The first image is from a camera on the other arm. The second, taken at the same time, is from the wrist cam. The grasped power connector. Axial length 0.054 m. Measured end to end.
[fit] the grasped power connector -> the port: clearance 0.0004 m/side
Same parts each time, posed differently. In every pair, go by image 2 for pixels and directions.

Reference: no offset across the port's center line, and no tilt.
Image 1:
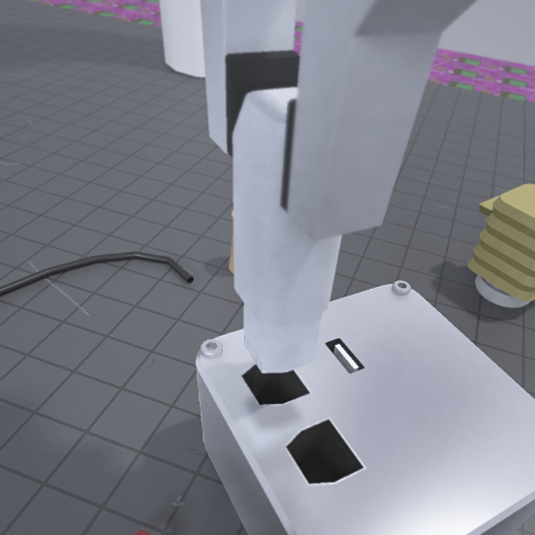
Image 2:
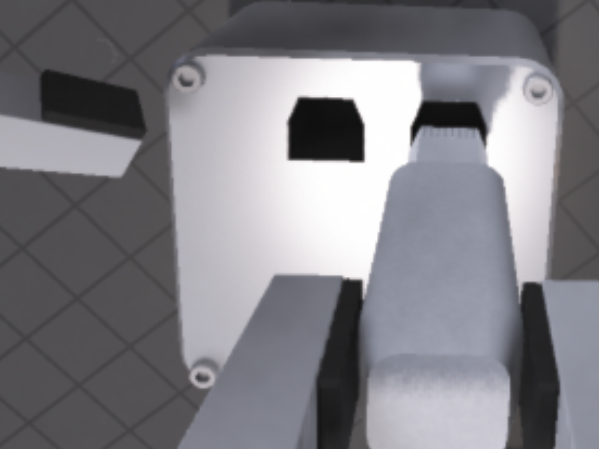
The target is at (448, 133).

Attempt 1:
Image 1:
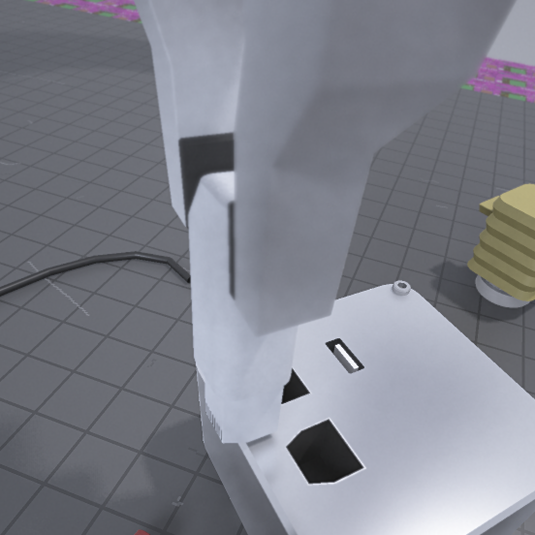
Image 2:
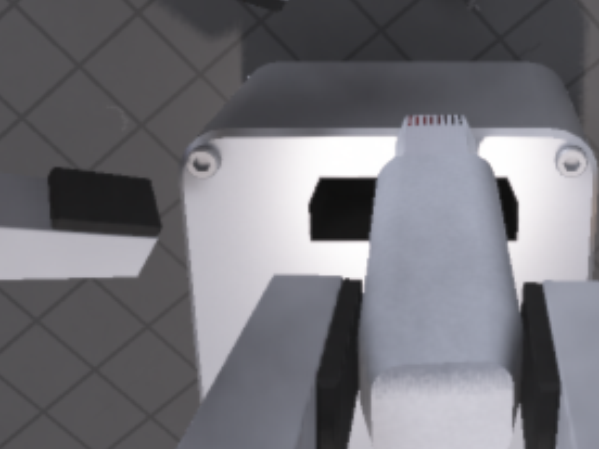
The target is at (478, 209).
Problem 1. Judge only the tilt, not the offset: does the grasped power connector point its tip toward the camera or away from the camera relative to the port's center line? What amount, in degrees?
toward, 3°
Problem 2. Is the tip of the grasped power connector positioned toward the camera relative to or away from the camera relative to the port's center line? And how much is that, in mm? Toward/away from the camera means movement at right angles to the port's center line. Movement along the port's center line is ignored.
toward, 13.2 mm
